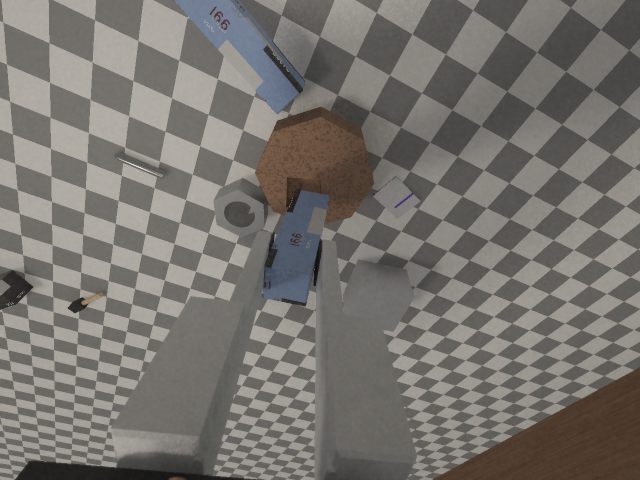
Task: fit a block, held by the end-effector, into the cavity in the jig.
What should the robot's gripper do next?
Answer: Tilt the block's back end 7° right, pivoting on its tip. Roll it 3° counterclockwise, as seen from its back end. Shift the block 6.1 mm left. Then slide it straight in.
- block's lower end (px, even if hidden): (310, 206)
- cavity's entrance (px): (303, 193)
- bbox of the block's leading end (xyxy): [294, 189, 328, 222]
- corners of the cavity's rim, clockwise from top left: (287, 177), (321, 180), (318, 209), (286, 206)
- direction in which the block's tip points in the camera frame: [0.13, -0.57, 0.81]
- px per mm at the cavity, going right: 1.4
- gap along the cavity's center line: 17.0 mm
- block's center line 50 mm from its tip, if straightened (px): (307, 250)
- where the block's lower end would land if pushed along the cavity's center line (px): (311, 194)
